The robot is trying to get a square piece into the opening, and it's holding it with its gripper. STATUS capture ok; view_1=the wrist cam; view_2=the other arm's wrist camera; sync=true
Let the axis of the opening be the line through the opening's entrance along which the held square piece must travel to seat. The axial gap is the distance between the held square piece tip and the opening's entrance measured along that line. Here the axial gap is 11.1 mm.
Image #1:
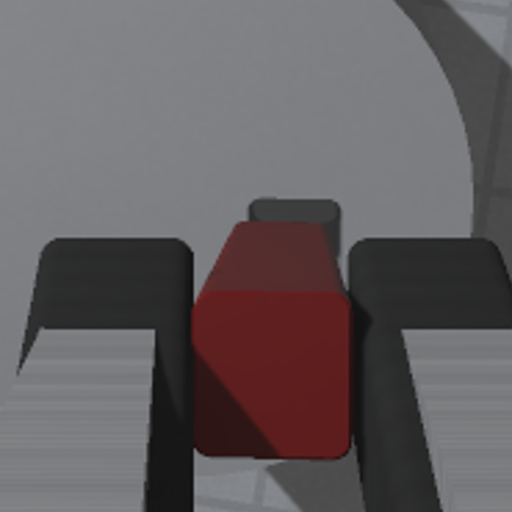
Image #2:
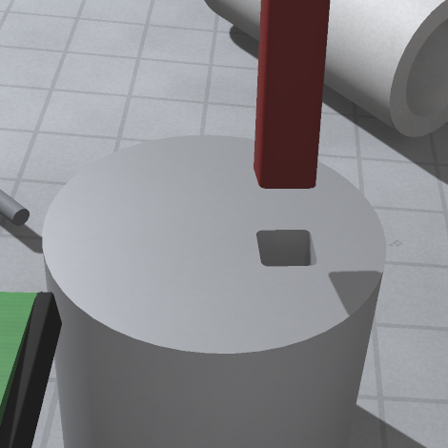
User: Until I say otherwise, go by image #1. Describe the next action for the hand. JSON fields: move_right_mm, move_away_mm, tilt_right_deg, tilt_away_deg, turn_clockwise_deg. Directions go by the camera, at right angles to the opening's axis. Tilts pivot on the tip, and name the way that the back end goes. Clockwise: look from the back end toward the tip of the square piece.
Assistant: {"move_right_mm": 1.1, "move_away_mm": 1.3, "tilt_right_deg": 0, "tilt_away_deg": 13, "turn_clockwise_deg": 0}

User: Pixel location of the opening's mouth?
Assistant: [294, 245]

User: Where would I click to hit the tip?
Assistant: [279, 271]

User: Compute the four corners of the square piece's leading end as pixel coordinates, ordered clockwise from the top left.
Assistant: [232, 220], [328, 222], [328, 323], [230, 321]

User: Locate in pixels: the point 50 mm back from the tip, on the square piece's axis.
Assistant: [273, 352]

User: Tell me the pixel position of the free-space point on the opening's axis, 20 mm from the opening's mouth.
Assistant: [293, 328]

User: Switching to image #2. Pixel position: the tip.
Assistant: [284, 177]

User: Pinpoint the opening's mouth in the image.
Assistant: [286, 247]

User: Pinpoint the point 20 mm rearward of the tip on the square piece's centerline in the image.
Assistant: [293, 27]

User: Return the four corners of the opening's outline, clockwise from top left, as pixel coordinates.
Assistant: [255, 230], [309, 229], [318, 265], [261, 266]

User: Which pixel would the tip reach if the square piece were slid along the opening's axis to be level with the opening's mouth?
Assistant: [277, 241]

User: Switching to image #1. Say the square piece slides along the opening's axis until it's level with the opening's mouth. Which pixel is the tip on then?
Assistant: [281, 229]

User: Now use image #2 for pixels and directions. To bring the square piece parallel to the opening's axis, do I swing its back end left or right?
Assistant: Right

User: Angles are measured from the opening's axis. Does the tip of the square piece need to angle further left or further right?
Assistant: Further left
